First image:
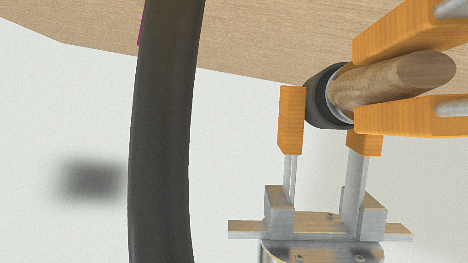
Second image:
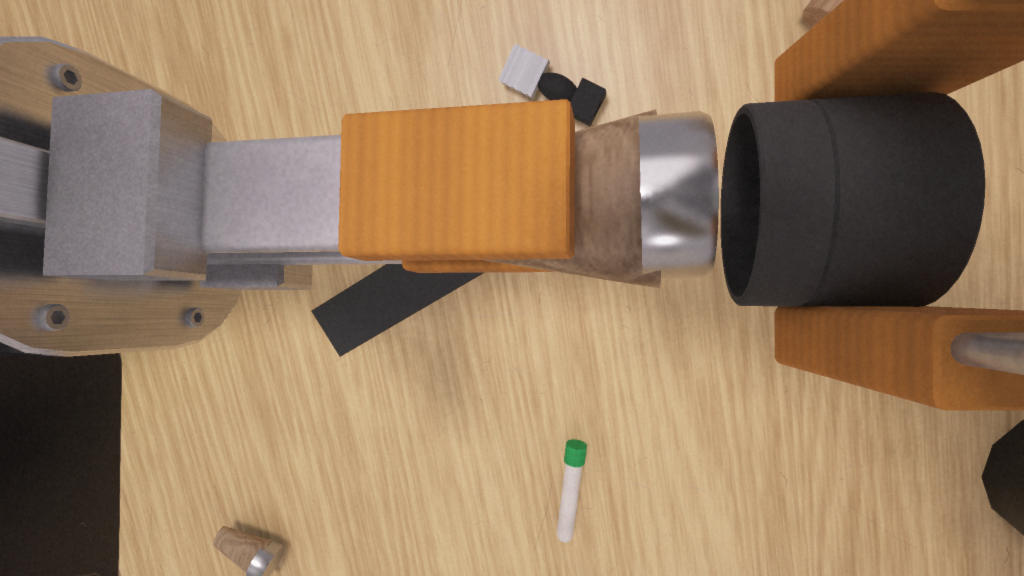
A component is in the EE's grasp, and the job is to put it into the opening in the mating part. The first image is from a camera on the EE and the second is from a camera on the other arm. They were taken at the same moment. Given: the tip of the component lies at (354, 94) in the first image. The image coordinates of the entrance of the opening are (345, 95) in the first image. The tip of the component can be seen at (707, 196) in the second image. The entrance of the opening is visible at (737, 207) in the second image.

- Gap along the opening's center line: 4.9 mm
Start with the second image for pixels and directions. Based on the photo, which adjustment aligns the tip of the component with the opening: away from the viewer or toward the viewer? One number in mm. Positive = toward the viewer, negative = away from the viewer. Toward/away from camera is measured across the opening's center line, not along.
0.3
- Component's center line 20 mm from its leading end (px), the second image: (591, 203)
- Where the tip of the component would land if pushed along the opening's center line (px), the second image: (737, 195)
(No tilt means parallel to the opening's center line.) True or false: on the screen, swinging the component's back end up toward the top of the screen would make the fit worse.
False
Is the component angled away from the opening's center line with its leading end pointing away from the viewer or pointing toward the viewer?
Toward
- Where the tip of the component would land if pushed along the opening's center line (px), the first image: (349, 95)
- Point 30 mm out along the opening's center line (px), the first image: (381, 86)
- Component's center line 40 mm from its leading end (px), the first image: (412, 74)
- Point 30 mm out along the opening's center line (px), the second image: (562, 212)
